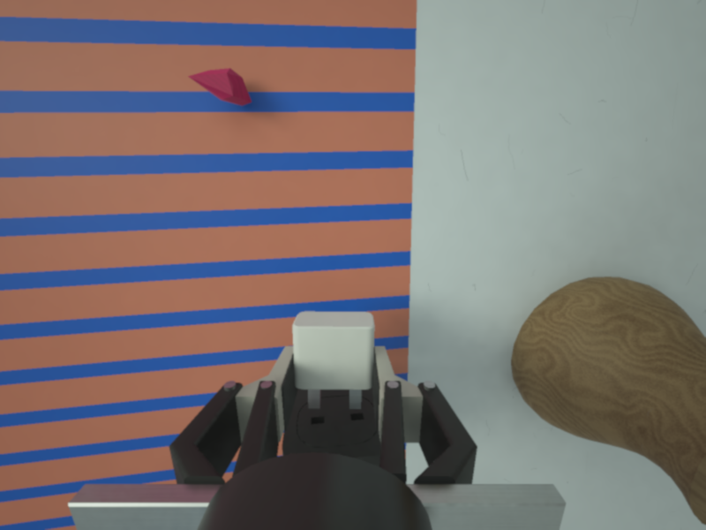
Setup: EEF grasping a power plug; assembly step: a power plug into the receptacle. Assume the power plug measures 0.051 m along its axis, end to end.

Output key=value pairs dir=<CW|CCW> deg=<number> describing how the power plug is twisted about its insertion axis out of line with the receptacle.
dir=CW deg=7

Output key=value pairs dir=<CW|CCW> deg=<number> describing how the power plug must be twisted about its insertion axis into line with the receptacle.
dir=CCW deg=7

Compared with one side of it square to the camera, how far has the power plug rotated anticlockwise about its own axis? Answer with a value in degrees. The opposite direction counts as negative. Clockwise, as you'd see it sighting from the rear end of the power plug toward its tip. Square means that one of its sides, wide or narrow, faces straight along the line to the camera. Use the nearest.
-4

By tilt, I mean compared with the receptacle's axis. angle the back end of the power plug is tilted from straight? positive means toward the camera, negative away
-2°

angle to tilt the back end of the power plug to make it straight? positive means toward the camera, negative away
+2°

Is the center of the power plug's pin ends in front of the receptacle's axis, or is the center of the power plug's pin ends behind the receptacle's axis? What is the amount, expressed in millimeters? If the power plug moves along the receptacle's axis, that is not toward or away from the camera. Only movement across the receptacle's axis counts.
in front, 1.3 mm
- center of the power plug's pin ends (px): (334, 406)
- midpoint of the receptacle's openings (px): (337, 418)
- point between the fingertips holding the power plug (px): (335, 365)
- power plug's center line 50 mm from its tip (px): (334, 321)
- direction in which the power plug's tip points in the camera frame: [-0.01, 0.97, 0.23]
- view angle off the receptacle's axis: 47 degrees
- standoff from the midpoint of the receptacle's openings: 9.0 mm
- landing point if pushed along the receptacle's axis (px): (335, 420)
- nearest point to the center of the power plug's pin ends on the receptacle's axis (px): (337, 404)
